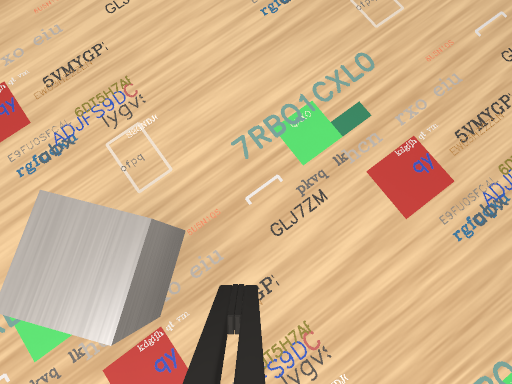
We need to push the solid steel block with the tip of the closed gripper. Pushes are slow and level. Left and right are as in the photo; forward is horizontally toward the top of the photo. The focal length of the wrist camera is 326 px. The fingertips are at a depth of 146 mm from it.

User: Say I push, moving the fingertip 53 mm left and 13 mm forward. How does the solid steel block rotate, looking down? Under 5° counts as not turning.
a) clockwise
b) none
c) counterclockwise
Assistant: b

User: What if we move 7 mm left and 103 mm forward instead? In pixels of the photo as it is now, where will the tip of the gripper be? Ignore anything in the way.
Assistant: (227, 80)
